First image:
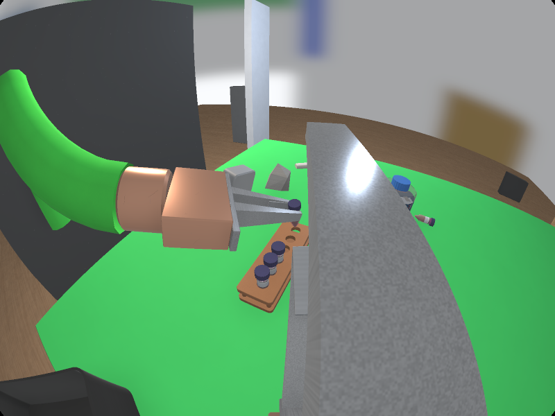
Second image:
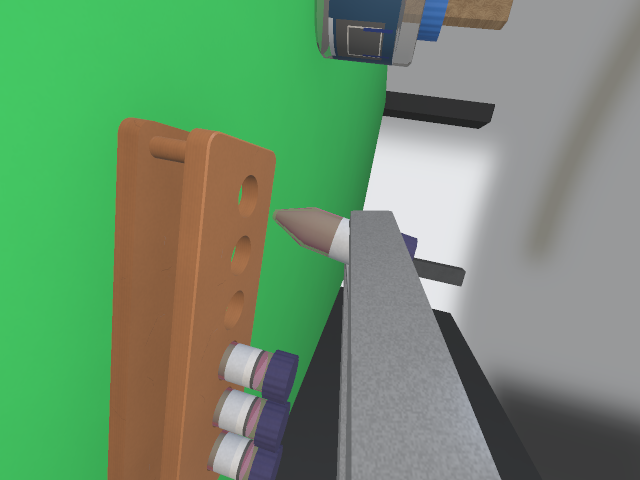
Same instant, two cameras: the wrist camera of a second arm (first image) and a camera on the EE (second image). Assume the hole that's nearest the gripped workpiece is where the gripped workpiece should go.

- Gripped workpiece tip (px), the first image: (295, 226)
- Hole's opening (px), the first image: (295, 230)
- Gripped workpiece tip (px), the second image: (274, 214)
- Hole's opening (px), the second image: (248, 196)
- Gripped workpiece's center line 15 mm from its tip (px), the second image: (324, 233)
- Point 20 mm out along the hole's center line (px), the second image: (317, 210)
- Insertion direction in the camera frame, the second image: [-0.96, -0.21, 0.16]
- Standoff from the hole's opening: 8.5 mm
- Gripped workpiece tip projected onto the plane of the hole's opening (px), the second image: (246, 208)
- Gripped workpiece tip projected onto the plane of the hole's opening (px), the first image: (294, 231)

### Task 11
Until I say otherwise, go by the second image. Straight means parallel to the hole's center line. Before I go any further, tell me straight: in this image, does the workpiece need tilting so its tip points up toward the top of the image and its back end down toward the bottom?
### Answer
No

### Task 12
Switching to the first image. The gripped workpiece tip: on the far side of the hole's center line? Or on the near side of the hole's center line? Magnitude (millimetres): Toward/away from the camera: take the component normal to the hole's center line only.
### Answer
Near side, 3.0 mm

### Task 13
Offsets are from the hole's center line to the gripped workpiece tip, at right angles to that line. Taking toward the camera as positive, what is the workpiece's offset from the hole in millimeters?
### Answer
3.0 mm
